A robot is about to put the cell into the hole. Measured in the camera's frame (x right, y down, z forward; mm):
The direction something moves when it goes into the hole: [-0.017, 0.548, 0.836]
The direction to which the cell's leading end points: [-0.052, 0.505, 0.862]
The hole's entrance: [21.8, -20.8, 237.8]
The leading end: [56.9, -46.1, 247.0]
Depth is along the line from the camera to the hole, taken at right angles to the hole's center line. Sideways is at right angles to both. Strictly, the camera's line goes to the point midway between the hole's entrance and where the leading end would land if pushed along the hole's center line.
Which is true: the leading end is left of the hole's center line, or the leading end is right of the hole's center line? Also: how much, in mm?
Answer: right, 27.1 mm
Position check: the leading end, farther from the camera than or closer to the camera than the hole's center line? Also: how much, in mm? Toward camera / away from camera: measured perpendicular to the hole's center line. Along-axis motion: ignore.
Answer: farther, 34.3 mm
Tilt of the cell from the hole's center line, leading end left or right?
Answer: left
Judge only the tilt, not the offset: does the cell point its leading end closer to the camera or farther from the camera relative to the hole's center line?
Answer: farther
